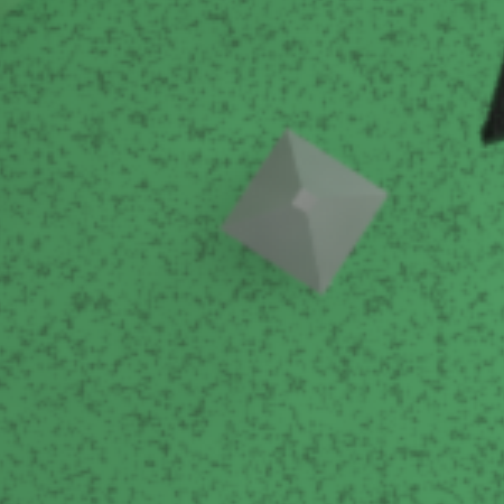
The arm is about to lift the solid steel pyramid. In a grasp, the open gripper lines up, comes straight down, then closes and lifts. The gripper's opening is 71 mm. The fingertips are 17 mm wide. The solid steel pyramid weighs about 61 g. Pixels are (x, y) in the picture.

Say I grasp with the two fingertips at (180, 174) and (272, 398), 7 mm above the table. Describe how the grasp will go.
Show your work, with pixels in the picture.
Way in: clear.
Between the pads: nothing. They close 5 mm short of it.
Answer: The fingers miss it, and close on air.
